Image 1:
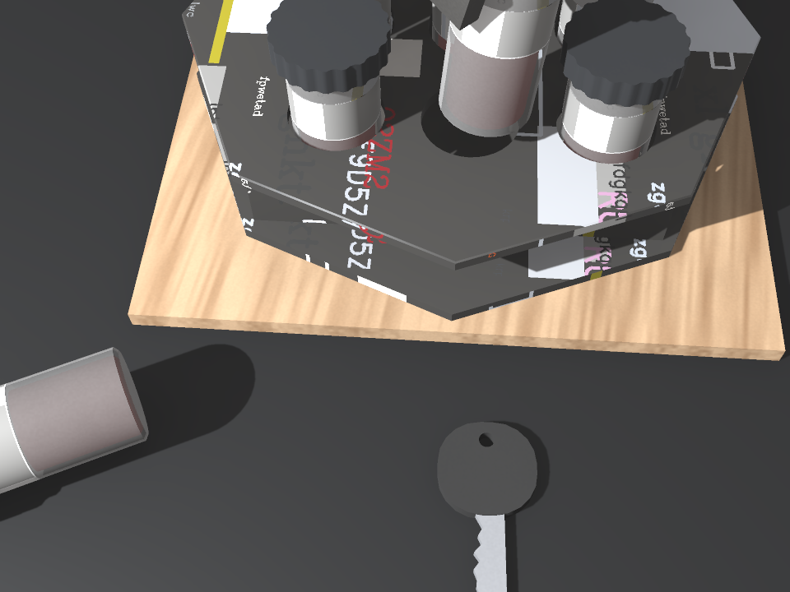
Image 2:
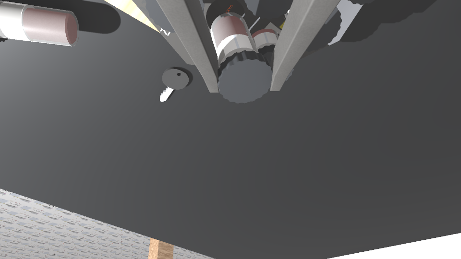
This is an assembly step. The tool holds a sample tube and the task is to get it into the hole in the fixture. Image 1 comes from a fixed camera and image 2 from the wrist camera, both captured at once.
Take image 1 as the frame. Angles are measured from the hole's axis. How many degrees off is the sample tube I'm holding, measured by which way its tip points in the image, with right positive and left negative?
-5°
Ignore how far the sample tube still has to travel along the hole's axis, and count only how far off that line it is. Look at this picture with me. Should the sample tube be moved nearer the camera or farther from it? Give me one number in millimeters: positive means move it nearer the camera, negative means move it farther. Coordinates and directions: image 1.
-2 mm
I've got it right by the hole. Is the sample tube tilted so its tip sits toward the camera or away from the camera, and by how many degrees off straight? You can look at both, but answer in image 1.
Tip toward the camera, 3°
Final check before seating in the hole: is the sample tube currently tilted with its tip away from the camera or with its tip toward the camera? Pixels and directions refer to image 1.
It is tilted with its tip 3° toward the camera.
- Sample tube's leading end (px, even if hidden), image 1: (484, 105)
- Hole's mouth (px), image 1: (470, 119)
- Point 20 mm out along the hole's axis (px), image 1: (474, 66)
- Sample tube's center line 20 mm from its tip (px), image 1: (496, 47)
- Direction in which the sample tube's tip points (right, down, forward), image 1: [-0.07, 0.57, 0.82]
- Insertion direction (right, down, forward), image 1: [0.01, 0.54, 0.84]
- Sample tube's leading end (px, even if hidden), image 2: (228, 29)
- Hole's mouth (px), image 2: (225, 17)
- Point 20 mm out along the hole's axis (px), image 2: (228, 32)
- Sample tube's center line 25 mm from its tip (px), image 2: (235, 50)
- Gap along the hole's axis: 8 mm
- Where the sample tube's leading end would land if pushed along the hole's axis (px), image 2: (227, 23)
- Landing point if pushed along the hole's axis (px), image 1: (482, 126)
